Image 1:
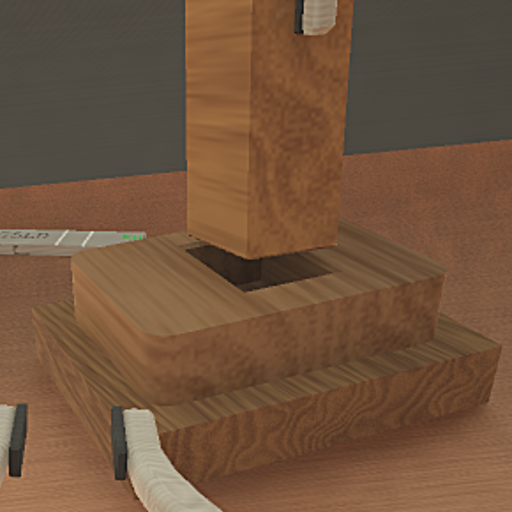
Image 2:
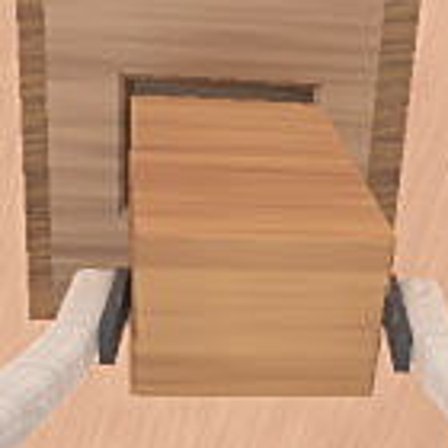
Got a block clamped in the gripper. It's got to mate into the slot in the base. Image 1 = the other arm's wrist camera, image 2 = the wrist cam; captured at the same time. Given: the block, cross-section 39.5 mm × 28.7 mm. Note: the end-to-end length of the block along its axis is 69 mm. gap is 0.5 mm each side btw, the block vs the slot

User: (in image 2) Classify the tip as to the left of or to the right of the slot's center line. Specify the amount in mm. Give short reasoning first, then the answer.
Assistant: Tip at [222, 163], slot at [217, 151]
Gap along the axis ≈ 4.5 mm
Pushed straight in, it lands at [223, 157]
Its miss has a component of 7.3 px to the right
Scale that way ≈ 4.59 px/mm
Offset = 7.3 / 4.59 = 1.6 mm
Answer: 1.6 mm right
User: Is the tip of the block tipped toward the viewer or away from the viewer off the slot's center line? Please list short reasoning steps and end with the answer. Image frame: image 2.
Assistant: Tip at [222, 163]
50 mm back along its center line: [247, 266]
If it were straight, that would be at [210, 253]
The difference has a component of 8.1 px away from the viewer
At about 5.38 px/mm, that's 8.1 / 5.38 = 1.5 mm
Its back end leans asin(1.5 / 50) = 2° that way, so its tip points toward the viewer
Answer: toward
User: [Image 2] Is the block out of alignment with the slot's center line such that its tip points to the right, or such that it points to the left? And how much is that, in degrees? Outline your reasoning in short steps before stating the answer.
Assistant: Tip at [222, 163]
50 mm back along its center line: [247, 266]
If it were straight, that would be at [210, 253]
The difference has a component of 38.3 px to the right
At about 5.85 px/mm, that's 38.3 / 5.85 = 6.5 mm
Its back end leans asin(6.5 / 50) = 7° that way, so its tip points to the left
Answer: 7° left
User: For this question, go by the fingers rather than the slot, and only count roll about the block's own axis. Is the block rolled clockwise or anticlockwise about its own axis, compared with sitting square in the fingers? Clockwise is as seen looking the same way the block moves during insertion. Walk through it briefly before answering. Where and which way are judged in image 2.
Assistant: Across its tip, its midline runs from [133, 160] to [309, 166]
Square in the fingers, that would run from [133, 165] to [310, 162]
So it's rolled about 3° clockwise
Answer: clockwise
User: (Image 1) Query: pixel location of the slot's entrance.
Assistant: [255, 257]
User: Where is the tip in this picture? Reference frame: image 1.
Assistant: [257, 241]
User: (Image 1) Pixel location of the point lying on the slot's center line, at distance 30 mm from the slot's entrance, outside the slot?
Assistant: [261, 158]
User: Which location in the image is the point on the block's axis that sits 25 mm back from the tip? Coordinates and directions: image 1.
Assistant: [259, 156]
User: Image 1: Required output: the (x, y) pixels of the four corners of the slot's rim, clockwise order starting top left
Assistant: [182, 246], [263, 230], [336, 270], [245, 290]
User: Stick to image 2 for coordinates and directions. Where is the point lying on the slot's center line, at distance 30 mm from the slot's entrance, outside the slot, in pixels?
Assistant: [209, 197]
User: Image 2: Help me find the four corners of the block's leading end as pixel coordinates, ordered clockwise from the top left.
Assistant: [135, 97], [316, 106], [303, 224], [131, 219]
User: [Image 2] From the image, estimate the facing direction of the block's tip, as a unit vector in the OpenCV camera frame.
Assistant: [-0.12, -0.45, 0.88]
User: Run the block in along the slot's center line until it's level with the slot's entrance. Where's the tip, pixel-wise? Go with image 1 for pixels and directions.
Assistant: [256, 255]
